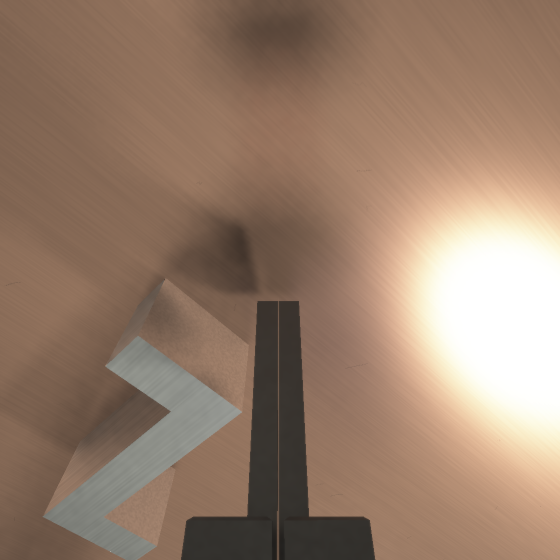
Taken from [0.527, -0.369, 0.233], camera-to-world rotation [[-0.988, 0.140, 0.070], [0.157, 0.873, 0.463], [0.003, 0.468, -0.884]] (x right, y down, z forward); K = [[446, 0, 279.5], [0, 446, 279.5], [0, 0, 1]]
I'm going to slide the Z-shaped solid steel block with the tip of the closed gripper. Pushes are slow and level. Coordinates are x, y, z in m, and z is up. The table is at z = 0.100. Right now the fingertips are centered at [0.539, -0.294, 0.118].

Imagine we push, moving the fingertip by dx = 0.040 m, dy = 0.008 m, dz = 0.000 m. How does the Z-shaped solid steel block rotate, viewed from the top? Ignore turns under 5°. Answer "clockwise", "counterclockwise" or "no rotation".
counterclockwise

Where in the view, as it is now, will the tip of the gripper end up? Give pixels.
[159, 361]
